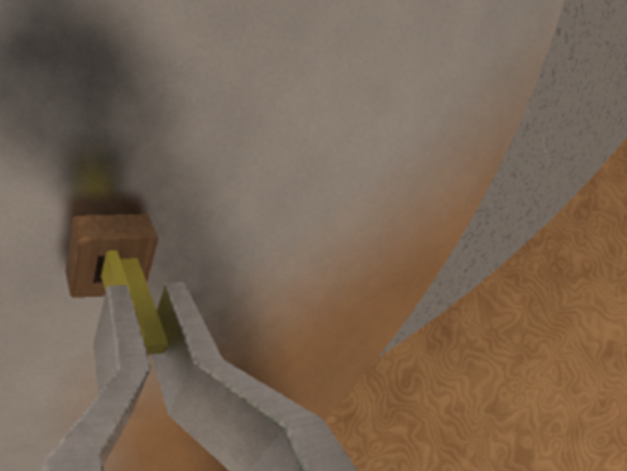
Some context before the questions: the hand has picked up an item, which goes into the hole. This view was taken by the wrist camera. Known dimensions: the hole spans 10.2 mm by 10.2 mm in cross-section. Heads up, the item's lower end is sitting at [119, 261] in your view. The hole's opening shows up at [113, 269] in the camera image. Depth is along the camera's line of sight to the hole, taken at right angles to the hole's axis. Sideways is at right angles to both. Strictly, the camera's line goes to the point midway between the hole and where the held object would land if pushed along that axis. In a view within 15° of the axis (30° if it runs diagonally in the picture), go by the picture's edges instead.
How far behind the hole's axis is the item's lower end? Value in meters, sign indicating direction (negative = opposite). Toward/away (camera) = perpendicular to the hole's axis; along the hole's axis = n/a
-0.0031
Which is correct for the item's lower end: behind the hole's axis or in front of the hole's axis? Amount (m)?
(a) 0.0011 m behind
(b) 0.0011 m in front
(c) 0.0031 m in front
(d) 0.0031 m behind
c
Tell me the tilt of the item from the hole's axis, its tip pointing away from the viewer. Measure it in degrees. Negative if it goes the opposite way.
1
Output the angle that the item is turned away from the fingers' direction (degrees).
1°
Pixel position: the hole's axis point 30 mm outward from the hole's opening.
[138, 357]
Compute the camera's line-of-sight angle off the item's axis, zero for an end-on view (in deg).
45°
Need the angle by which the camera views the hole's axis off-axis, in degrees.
46°
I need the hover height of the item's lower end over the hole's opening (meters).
0.0012 m
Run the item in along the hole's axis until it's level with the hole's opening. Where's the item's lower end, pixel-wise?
[118, 258]
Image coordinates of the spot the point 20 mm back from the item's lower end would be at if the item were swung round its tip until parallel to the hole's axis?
[136, 318]
